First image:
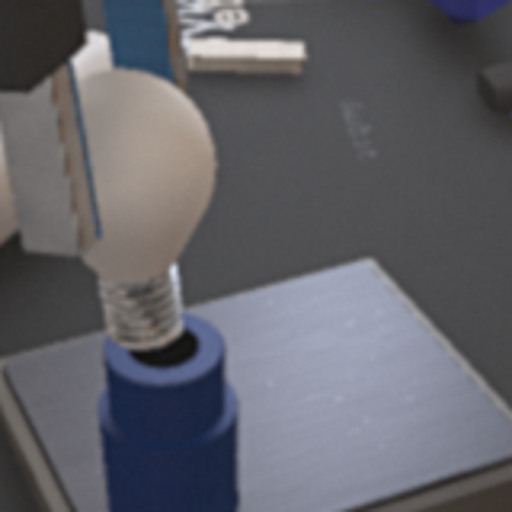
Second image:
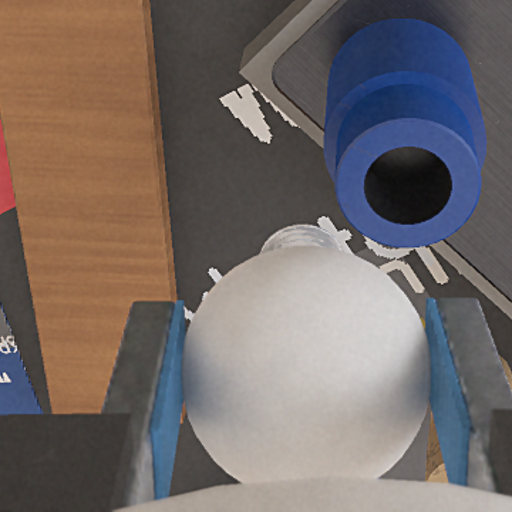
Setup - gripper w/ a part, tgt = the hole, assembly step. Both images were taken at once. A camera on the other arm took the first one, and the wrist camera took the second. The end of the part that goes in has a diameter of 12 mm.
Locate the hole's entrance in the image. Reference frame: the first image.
(163, 346)
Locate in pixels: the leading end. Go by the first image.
(146, 330)
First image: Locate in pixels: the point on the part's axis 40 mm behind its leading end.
(108, 85)
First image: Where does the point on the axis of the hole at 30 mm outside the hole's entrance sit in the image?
(154, 194)
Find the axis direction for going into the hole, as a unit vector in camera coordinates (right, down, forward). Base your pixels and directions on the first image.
[0.03, 0.75, 0.66]
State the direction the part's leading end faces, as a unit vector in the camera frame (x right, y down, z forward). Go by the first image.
[0.11, 0.81, 0.58]
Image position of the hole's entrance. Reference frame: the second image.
(407, 186)
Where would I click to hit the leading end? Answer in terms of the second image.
(301, 263)
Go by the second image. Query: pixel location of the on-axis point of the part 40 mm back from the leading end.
(308, 434)
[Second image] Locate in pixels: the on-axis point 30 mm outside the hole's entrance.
(417, 303)
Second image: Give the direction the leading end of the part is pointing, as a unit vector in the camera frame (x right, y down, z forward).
[-0.01, -0.34, 0.94]
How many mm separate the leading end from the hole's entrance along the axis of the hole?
15 mm
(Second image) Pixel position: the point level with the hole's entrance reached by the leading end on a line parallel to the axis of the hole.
(306, 210)
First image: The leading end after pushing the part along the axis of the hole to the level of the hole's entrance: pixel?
(151, 402)
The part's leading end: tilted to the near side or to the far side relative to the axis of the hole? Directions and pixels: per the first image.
near side
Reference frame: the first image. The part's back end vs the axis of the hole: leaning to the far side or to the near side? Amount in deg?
far side, 6°
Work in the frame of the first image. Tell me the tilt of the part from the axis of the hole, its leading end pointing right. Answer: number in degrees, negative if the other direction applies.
4
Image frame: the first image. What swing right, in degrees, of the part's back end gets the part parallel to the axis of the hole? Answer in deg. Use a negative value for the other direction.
4
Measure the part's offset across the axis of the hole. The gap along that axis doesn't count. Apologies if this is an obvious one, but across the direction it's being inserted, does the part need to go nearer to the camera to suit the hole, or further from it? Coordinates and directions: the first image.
further
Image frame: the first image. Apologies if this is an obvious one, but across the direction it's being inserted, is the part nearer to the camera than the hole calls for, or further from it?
nearer
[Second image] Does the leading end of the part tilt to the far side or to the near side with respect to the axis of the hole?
far side
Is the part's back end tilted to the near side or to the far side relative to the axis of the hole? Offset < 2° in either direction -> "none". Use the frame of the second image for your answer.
near side
